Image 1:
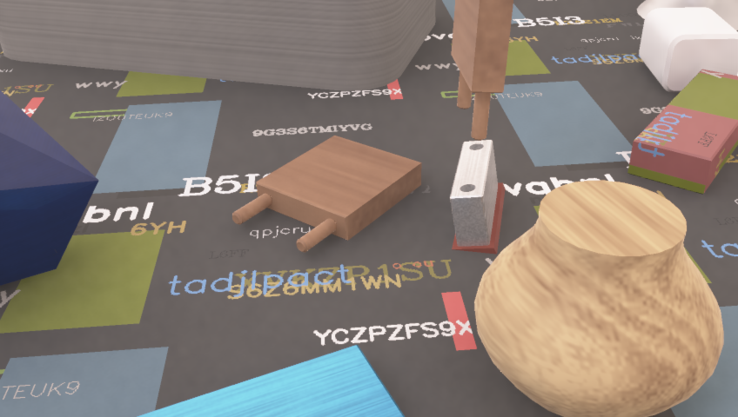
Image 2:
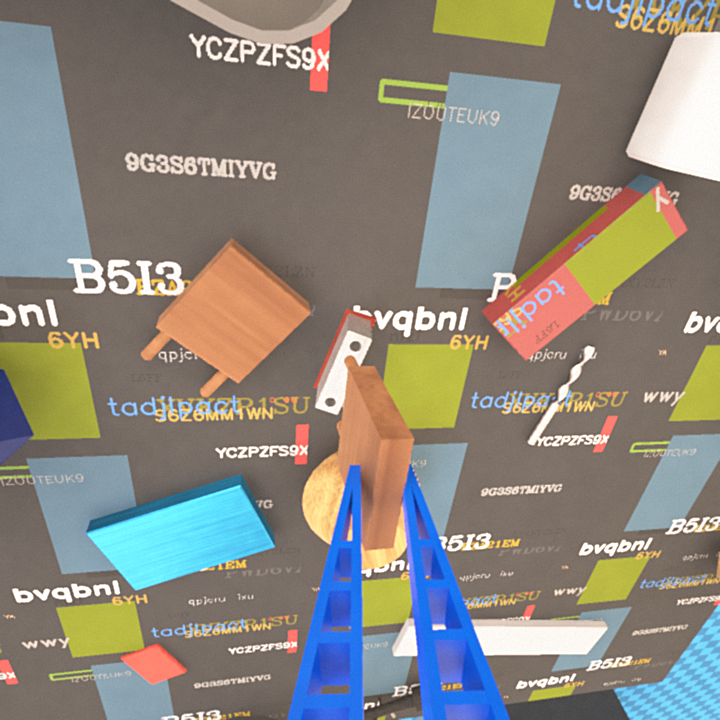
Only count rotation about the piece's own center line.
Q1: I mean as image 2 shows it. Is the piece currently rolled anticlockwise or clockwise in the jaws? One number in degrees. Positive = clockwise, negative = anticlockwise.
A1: 8

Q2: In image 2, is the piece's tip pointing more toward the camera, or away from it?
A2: away
